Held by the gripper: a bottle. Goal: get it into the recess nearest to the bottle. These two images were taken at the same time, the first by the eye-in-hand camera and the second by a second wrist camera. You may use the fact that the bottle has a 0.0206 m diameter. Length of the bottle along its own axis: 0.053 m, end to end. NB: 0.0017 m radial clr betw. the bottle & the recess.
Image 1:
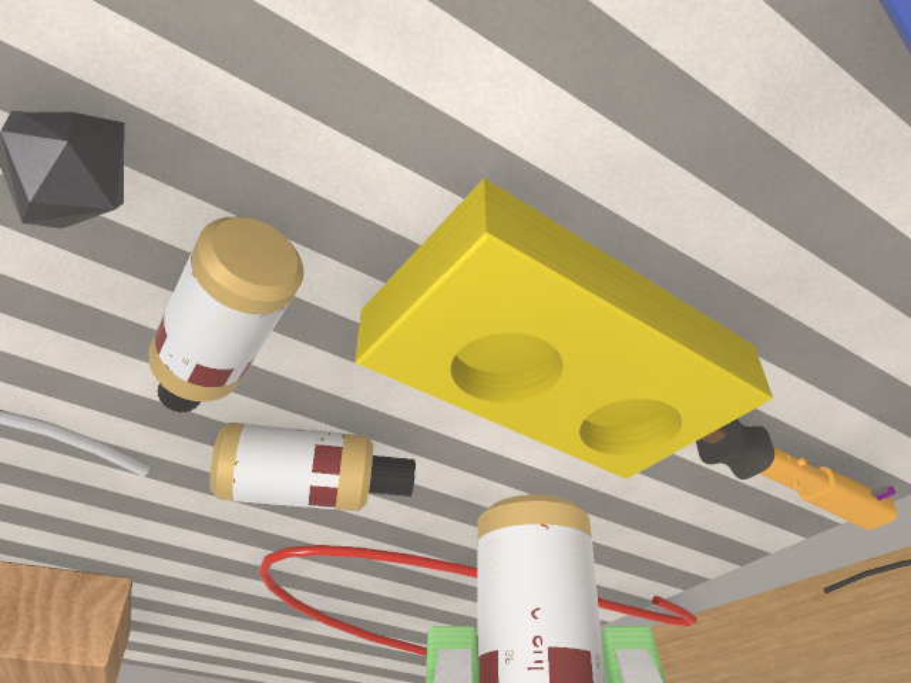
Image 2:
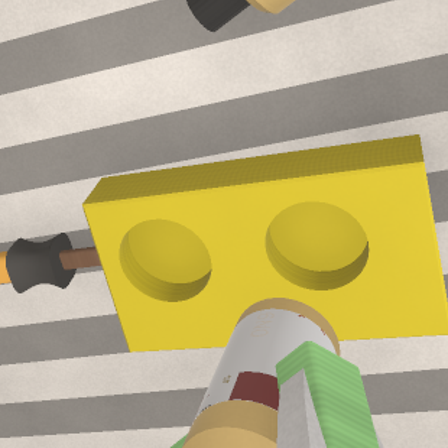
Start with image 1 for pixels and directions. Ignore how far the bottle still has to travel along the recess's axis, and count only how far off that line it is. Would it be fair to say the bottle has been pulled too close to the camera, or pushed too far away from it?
pushed
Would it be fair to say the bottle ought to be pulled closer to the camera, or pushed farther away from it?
pulled
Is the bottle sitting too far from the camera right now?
Yes
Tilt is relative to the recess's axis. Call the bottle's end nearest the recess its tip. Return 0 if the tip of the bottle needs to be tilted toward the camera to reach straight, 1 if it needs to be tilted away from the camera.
1
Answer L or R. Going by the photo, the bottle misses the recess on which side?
R
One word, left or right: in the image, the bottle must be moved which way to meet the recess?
left
